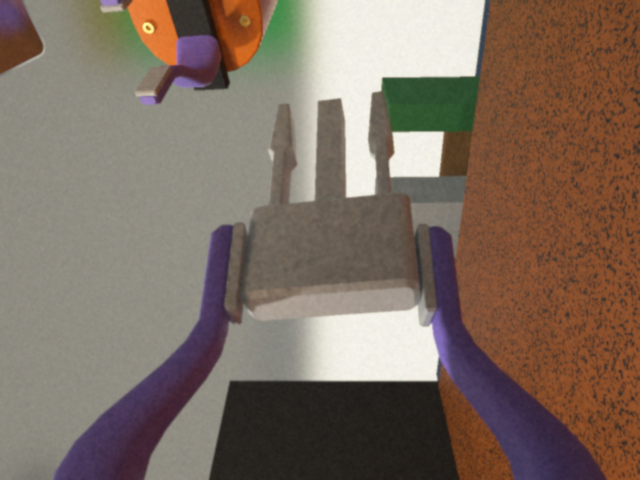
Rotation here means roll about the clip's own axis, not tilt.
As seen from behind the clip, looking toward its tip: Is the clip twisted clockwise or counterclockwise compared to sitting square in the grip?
counterclockwise
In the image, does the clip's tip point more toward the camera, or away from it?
away
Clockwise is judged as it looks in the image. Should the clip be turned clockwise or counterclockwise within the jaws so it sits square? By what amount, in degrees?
clockwise, 10 deg
